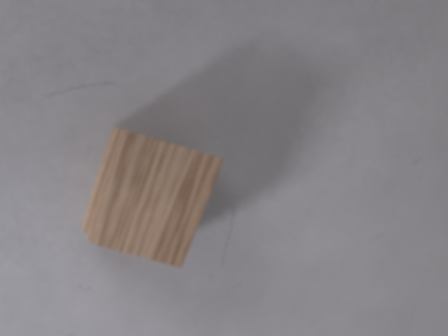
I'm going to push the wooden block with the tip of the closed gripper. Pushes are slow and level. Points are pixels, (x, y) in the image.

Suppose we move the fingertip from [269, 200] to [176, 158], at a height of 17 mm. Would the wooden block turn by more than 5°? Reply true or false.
true
